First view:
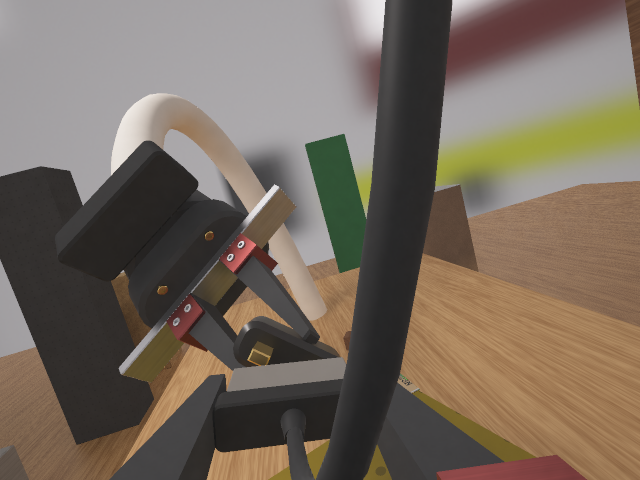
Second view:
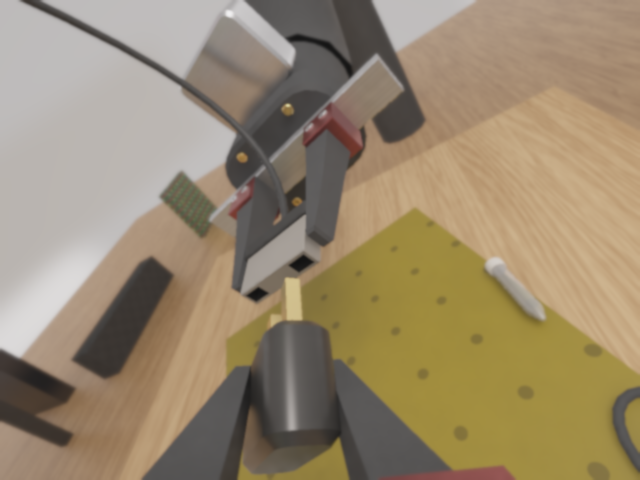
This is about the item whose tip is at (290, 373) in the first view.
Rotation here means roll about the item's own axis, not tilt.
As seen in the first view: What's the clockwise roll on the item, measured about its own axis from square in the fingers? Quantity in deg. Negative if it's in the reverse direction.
-14
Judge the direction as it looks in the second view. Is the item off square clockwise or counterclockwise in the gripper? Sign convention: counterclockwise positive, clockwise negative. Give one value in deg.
-14
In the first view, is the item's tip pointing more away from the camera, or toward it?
toward
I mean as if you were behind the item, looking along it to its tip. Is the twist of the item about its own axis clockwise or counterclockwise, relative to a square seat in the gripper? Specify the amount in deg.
clockwise, 14 deg
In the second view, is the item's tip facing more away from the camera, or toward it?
away
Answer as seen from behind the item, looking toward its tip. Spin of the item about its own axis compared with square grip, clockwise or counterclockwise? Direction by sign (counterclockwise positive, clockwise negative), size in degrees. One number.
-14
